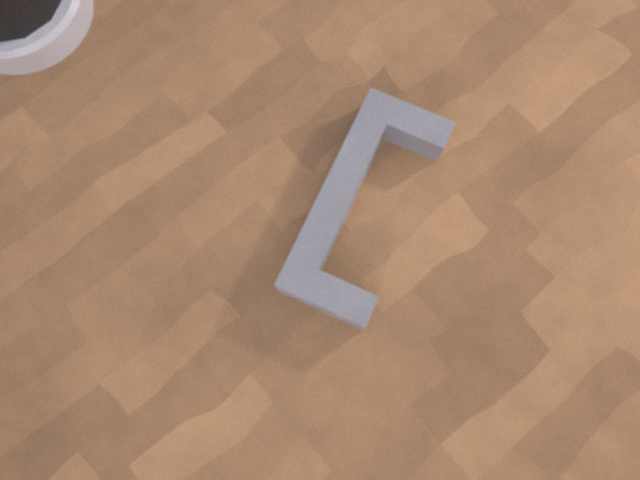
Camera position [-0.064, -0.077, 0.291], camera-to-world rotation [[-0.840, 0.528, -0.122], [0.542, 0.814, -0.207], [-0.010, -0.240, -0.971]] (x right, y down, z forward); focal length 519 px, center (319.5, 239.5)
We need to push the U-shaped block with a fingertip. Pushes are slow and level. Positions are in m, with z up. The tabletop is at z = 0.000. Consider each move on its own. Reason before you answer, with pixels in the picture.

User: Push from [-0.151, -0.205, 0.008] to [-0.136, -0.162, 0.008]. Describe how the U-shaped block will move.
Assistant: Center of mass: [353, 200]
Path: [331, 105] to [350, 174]
Looking along the push, its line passes 0.002 m left of the center of mass.
The fingertip meets that side 51° from head-on, so it slides along it, and the force ends up left of the center of mass.
That turns it clockwise.
Answer: It slides, and turns clockwise by about 15° (seen from above).

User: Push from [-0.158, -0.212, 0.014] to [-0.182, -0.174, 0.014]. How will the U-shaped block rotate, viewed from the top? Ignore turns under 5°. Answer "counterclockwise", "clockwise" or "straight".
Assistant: Center of mass: [353, 200]
Path: [334, 84] to [403, 113]
Looking along the push, its line passes 0.060 m left of the center of mass.
Pushing on the left turns it clockwise.
Answer: clockwise

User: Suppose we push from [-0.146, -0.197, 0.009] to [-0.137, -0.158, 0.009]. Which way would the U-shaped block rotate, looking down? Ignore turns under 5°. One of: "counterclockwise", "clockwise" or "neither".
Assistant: Center of mass: [353, 200]
Path: [331, 116] to [355, 176]
Looking along the push, its line passes 0.006 m left of the center of mass.
Pushing on the left turns it clockwise.
Answer: clockwise

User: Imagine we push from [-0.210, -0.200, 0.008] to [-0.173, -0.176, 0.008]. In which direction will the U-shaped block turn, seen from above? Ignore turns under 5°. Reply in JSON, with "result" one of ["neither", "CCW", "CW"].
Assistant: Center of mass: [353, 200]
Path: [416, 62] to [388, 121]
Looking along the push, its line passes 0.001 m right of the center of mass.
That leaves almost no lever to turn it.
Answer: {"result": "neither"}

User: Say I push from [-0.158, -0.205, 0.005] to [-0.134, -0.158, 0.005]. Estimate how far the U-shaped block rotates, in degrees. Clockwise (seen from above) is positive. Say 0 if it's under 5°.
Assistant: Center of mass: [353, 200]
Path: [339, 101] to [350, 182]
The line of the push goes through the center of mass.
The fingertip meets that side 59° from head-on, so it slides along it, and the force ends up left of the center of mass.
That turns it clockwise.
Answer: 17
